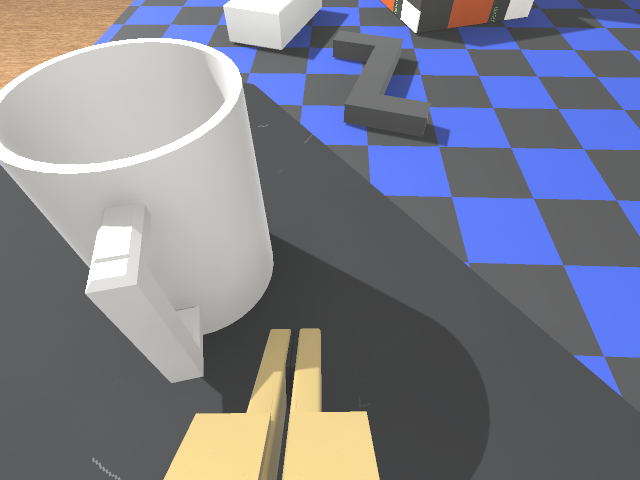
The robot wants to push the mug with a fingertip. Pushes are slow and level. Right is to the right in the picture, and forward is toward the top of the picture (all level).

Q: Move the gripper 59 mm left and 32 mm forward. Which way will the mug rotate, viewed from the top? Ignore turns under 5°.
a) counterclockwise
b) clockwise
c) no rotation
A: b
